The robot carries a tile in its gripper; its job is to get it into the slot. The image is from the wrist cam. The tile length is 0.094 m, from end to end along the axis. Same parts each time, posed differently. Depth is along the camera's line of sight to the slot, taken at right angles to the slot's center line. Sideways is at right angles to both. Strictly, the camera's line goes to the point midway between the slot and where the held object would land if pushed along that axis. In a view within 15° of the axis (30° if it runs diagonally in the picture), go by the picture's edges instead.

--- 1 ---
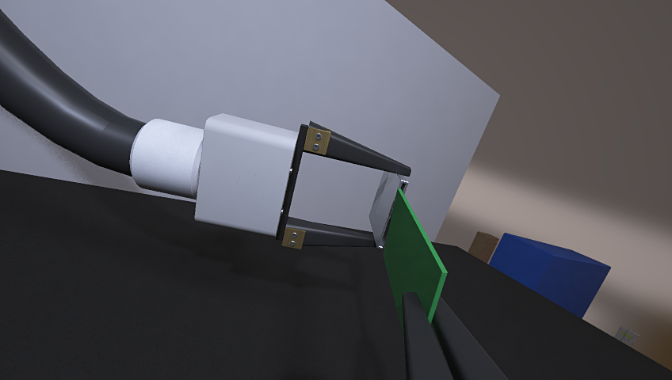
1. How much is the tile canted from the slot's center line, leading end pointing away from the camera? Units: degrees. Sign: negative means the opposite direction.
-1

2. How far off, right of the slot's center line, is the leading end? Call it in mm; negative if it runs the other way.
-2.5

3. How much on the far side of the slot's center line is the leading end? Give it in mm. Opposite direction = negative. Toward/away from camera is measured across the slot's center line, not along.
-1.5

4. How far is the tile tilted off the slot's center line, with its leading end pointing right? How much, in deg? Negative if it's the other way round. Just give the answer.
1
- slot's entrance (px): (392, 216)
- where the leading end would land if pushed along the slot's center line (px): (388, 216)

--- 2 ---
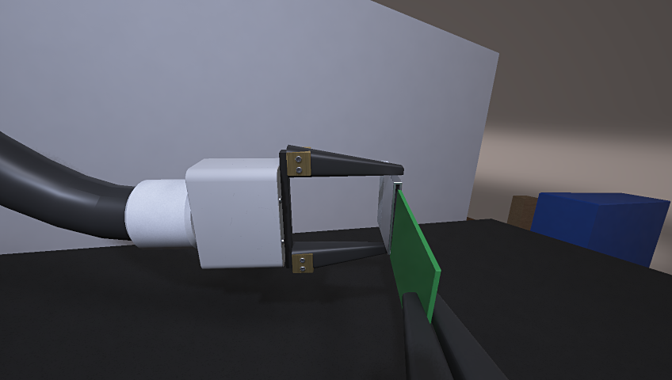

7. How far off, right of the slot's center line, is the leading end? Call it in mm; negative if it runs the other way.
-1.2

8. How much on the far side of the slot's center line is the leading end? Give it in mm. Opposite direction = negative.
2.6

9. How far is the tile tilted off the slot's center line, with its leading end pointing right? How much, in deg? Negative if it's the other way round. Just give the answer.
2
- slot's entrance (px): (394, 220)
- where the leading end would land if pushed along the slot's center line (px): (394, 223)
